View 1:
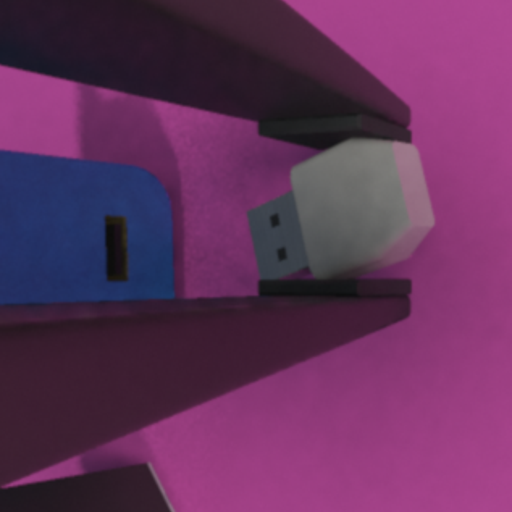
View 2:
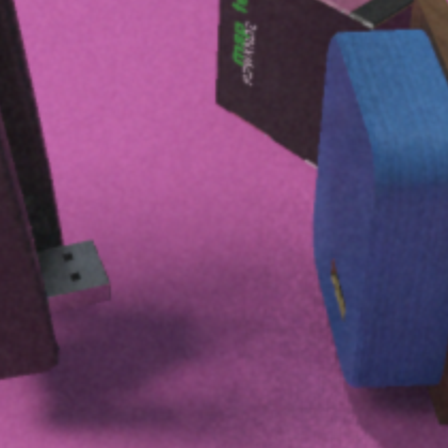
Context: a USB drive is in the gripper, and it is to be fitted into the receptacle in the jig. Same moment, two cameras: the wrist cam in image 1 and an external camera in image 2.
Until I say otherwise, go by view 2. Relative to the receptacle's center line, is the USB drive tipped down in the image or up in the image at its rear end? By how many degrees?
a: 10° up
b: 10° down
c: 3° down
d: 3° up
b

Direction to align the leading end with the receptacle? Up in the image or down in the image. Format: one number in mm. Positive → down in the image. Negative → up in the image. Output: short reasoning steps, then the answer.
Leading end at (102, 269), receptacle at (338, 289)
Gap along the axis ≈ 43.3 mm
Pushed straight in, it lands at (335, 259)
Its miss has a component of 30.3 px up in the image
Scale that way ≈ 5.55 px/mm
Offset = 30.3 / 5.55 = 5.5 mm
=> 5.5

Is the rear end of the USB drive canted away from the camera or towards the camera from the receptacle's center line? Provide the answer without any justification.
Towards
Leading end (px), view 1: (263, 248)
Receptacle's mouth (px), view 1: (116, 248)
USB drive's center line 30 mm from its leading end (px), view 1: (412, 184)
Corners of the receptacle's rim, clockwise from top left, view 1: (104, 214), (126, 216), (128, 281), (106, 281)
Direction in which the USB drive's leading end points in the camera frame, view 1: [-0.79, 0.28, 0.55]
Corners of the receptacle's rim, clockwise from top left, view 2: (332, 256), (345, 305), (343, 323), (330, 274)
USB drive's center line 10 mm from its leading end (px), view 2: (49, 280)
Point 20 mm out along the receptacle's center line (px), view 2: (229, 293)
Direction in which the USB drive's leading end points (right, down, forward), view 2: [0.97, -0.18, 0.17]
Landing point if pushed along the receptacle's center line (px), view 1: (98, 268)
